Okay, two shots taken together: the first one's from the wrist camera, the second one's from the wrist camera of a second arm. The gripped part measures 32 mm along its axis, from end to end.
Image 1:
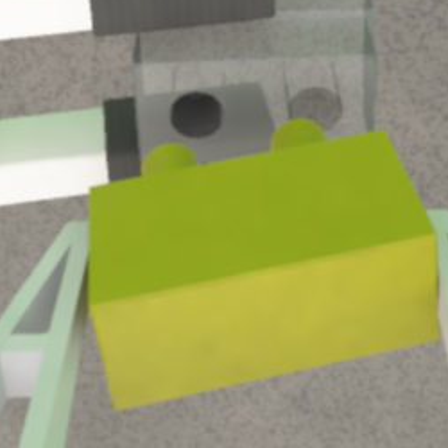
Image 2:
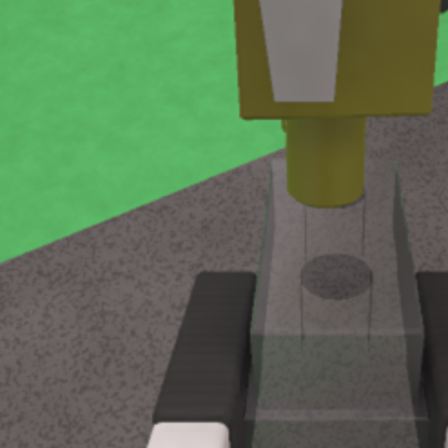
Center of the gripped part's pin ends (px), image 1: x=233, y=151
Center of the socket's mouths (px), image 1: x=256, y=112
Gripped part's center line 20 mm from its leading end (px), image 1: x=256, y=249
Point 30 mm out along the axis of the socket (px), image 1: x=264, y=247
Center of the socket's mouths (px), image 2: x=335, y=230
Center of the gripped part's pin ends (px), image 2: x=318, y=159
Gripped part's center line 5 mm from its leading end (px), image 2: x=318, y=117
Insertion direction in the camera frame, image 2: [0.00, 0.81, 0.58]
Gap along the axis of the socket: 12.6 mm
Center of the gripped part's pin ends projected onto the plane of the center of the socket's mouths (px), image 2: x=319, y=246
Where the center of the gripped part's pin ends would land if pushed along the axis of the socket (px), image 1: x=232, y=102

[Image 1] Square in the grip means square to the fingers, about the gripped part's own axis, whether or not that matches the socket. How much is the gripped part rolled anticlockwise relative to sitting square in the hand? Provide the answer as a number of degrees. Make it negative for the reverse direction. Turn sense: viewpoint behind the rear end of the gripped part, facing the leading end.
5

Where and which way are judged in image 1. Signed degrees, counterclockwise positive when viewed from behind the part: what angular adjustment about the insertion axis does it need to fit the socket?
-5

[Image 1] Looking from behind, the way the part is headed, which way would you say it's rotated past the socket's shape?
Counterclockwise.

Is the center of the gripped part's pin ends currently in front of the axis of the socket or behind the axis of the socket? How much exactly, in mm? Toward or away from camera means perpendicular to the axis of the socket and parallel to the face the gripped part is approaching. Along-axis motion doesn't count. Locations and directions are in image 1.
In front, 2.1 mm

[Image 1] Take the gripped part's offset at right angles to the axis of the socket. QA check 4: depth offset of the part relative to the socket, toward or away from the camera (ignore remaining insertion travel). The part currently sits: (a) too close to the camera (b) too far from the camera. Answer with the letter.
a

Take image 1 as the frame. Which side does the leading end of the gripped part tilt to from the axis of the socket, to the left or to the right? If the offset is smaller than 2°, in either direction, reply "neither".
Left

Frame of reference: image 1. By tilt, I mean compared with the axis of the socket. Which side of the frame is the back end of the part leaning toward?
Right

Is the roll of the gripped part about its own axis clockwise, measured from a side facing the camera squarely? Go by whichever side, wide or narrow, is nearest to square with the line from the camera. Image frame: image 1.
Yes

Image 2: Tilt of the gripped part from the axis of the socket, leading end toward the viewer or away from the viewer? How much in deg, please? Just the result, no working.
Toward, 7°

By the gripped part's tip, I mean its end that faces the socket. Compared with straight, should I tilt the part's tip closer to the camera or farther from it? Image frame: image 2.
Farther from the camera.

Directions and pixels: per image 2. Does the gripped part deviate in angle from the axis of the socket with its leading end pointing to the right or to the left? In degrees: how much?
0°
